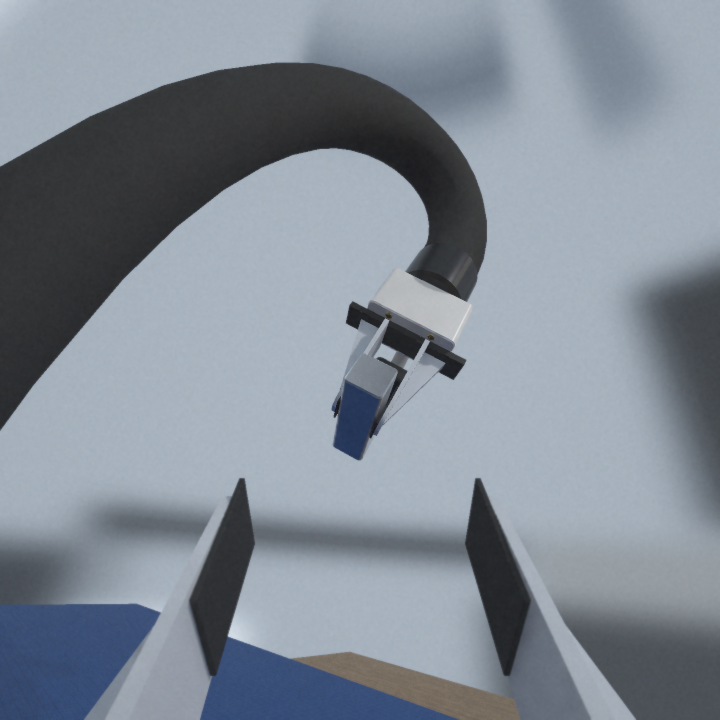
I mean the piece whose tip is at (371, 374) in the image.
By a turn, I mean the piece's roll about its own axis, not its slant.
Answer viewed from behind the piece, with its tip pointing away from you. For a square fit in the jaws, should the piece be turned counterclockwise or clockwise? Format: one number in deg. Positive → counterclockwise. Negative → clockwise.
0
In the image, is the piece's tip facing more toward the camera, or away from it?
Toward
